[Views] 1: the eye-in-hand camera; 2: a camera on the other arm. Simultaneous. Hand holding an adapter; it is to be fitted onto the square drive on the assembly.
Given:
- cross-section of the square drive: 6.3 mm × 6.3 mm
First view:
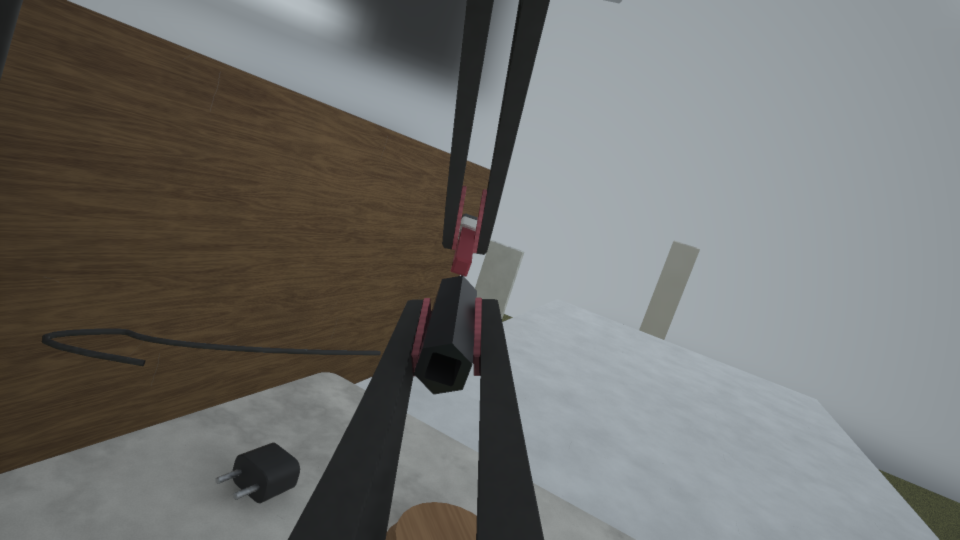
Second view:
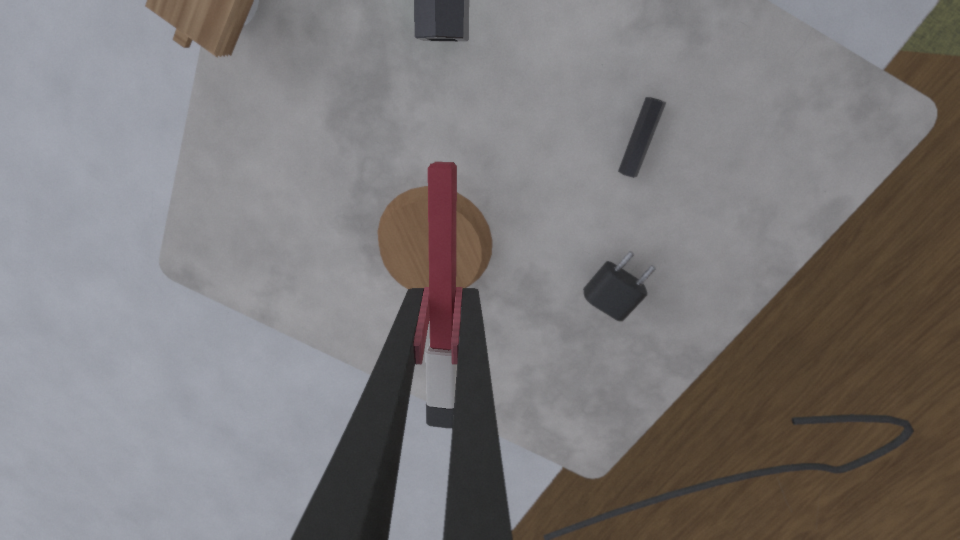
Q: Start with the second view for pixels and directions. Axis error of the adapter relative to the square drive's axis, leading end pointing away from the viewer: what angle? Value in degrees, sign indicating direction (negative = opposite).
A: 0.2
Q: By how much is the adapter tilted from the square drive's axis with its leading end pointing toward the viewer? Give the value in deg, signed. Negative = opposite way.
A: -0.2
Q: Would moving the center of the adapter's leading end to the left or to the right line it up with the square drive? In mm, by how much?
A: 0.0 mm
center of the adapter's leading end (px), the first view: [456, 294]
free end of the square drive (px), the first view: [461, 267]
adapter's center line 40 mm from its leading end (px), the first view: [446, 351]
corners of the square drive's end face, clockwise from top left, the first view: [456, 258], [470, 263], [465, 276], [451, 271]
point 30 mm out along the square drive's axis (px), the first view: [455, 295]
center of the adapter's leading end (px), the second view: [442, 39]
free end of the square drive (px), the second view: [442, 162]
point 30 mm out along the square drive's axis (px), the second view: [442, 32]
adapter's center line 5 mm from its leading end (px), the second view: [442, 16]
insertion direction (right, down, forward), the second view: [-0.02, 0.94, 0.34]
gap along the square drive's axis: 28.4 mm
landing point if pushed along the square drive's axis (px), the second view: [442, 162]
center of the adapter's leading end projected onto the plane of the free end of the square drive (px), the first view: [460, 267]
